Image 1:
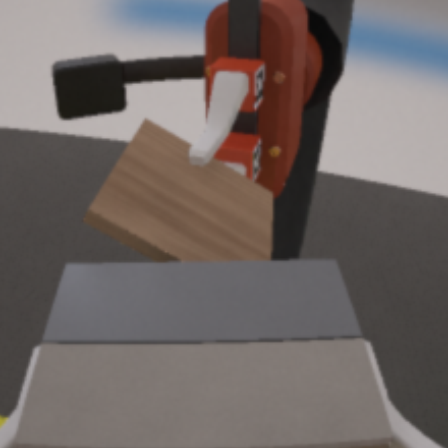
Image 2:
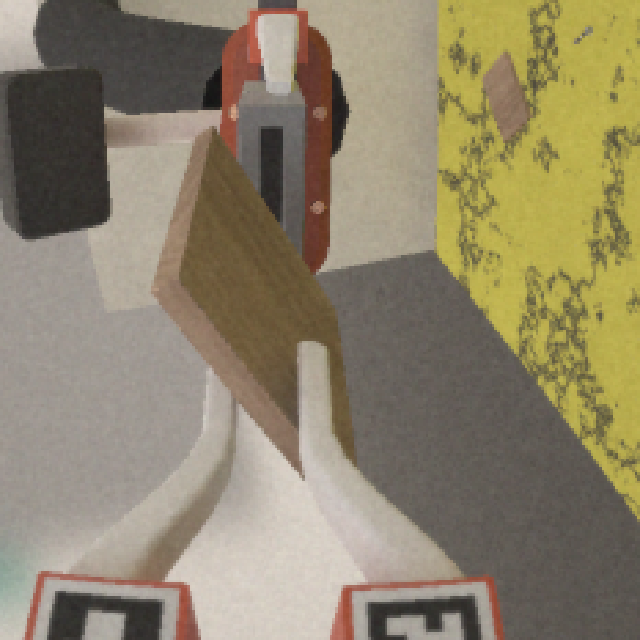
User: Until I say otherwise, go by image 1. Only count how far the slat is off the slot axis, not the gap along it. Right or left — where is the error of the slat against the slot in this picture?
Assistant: Left
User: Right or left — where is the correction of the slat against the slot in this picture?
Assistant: Right
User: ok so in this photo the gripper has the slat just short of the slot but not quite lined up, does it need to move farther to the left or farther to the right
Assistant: farther to the right
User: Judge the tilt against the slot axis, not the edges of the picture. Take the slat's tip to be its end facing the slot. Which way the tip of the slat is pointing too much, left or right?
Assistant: It points too much to the left.
